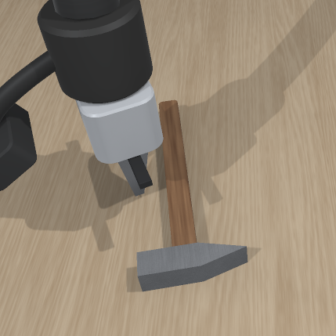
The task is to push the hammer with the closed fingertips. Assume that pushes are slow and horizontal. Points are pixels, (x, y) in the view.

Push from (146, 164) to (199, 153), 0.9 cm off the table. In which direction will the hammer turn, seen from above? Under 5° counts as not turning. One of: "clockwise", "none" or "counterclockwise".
clockwise

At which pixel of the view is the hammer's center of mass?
(182, 250)

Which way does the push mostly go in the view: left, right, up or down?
right
